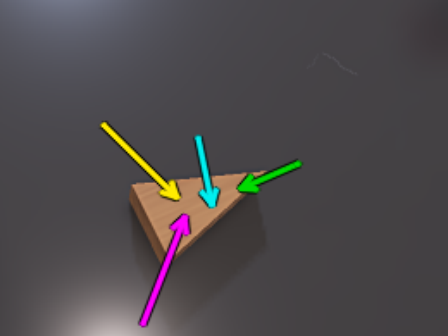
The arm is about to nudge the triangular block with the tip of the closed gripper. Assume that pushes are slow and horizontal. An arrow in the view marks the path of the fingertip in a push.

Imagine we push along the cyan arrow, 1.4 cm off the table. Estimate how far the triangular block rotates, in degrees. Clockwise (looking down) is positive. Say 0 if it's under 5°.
21
